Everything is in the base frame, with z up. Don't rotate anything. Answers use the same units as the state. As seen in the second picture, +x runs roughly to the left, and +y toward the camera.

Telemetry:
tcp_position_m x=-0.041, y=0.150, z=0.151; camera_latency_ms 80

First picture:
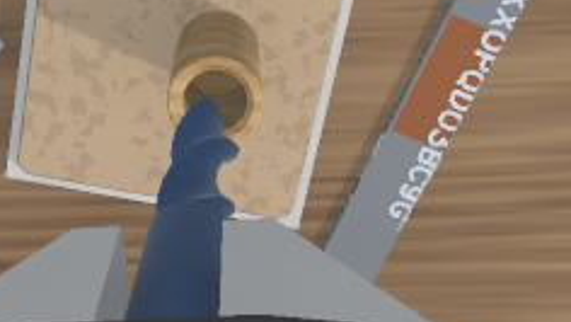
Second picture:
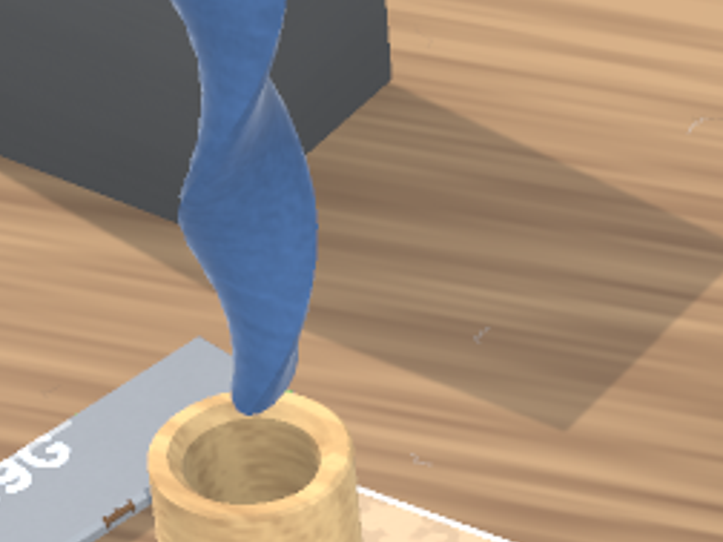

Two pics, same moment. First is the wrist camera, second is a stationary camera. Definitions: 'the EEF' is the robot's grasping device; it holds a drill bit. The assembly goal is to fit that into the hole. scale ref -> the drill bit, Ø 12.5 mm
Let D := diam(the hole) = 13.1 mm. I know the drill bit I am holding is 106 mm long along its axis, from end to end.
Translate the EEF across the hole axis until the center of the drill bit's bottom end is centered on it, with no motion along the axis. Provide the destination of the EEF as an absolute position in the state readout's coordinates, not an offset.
x=-0.039, y=0.152, z=0.151
